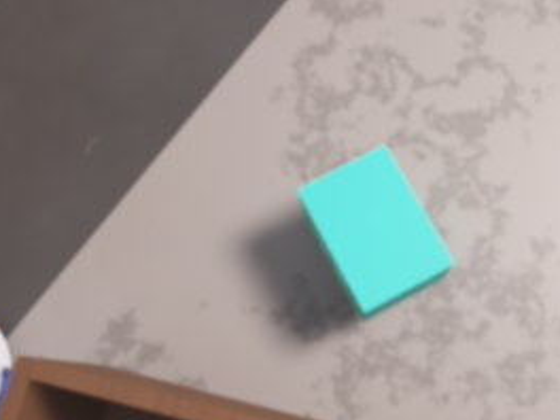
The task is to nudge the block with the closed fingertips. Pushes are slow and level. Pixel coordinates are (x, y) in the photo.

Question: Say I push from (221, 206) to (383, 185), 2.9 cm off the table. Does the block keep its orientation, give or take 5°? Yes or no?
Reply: No
